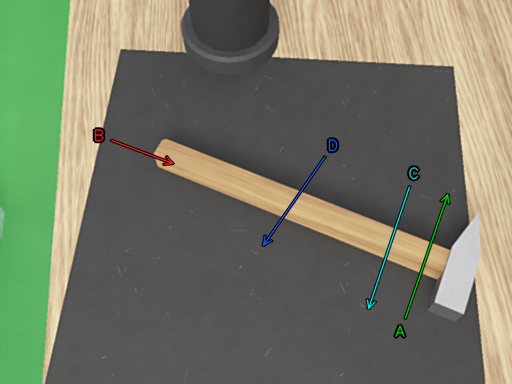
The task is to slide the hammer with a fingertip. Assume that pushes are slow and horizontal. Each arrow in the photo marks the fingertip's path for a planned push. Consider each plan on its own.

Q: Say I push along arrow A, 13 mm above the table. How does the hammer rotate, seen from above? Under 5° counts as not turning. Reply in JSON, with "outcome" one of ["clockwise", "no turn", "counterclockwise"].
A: {"outcome": "clockwise"}

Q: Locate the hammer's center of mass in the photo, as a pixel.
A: (429, 260)

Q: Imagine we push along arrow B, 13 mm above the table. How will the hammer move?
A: It slides along with almost no turn.
